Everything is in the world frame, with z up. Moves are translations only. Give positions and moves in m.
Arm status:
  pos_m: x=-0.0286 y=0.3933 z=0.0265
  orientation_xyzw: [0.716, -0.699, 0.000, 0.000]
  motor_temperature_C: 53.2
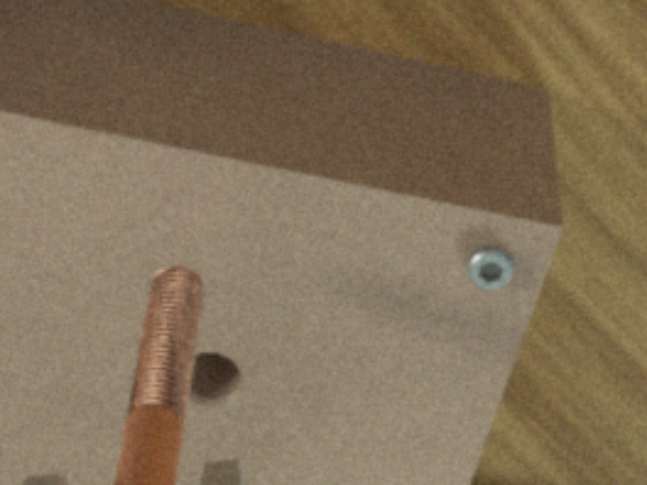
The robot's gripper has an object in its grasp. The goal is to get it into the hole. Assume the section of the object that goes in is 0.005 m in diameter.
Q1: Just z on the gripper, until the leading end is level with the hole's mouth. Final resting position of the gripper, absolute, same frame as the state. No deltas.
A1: x=-0.0286 y=0.3933 z=0.0184
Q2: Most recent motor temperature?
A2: 53.2 C
